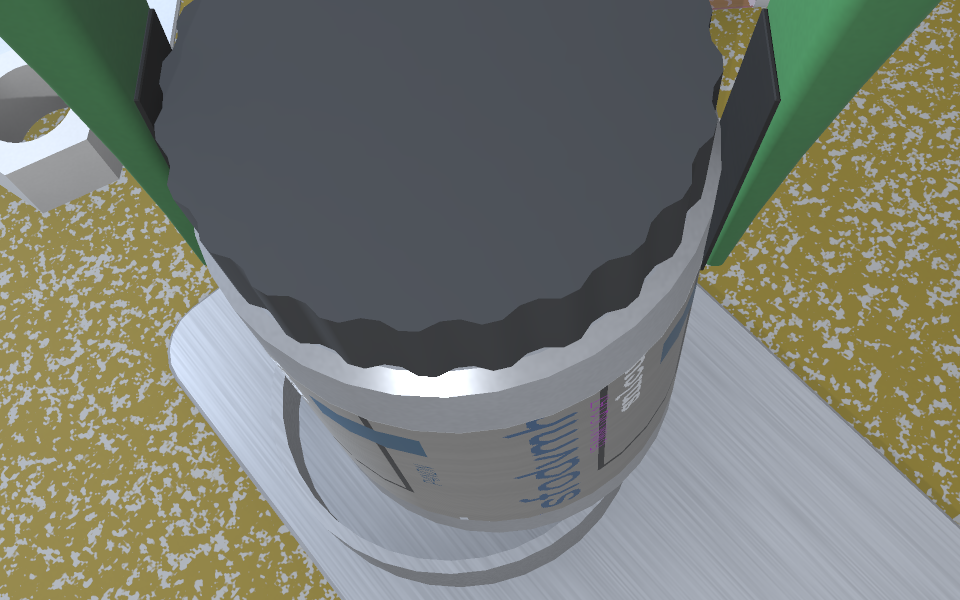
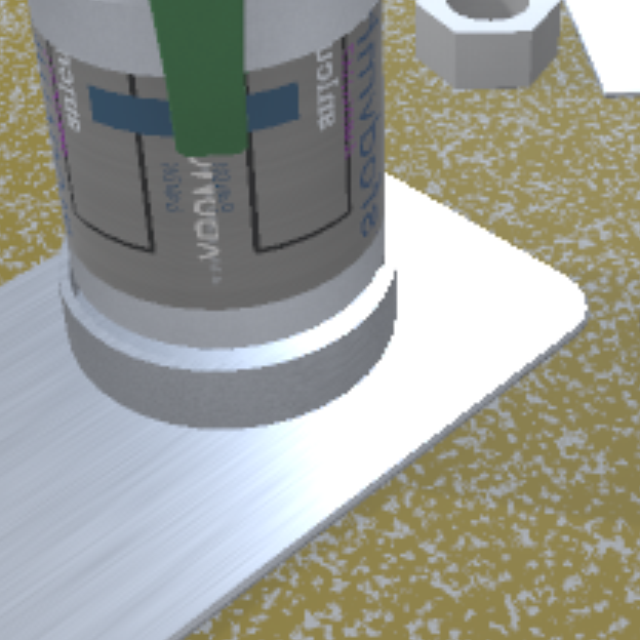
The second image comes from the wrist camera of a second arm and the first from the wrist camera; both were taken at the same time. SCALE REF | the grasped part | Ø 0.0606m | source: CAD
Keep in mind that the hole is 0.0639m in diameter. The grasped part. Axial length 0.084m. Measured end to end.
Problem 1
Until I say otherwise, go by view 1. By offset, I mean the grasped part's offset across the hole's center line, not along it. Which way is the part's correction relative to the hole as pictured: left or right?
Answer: Left

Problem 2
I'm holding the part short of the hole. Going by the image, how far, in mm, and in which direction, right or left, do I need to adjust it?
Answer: 8.9 mm, left

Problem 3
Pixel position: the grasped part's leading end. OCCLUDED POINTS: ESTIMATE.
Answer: (498, 361)

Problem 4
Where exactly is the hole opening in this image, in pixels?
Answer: (453, 383)

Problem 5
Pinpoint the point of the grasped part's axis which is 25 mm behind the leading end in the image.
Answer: (485, 303)

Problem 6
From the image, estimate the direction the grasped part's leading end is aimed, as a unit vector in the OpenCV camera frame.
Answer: [0.10, 0.41, 0.91]

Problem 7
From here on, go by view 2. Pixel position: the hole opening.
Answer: (225, 249)

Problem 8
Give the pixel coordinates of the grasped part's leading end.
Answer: (227, 245)

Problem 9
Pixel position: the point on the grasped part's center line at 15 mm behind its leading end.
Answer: (222, 182)

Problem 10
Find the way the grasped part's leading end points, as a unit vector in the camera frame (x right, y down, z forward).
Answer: [0.09, 0.86, 0.50]

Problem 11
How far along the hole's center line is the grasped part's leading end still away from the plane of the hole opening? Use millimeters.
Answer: 8.3 mm

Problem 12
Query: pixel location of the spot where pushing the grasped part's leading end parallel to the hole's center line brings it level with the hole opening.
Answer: (230, 278)

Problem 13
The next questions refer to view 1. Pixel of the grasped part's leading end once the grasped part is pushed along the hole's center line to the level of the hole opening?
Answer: (502, 377)

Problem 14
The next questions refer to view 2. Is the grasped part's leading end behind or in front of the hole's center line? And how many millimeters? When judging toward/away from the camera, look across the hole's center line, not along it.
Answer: 9.0 mm in front

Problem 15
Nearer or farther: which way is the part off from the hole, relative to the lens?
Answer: Nearer

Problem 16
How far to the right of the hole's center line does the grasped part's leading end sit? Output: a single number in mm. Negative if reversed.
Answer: 0.4
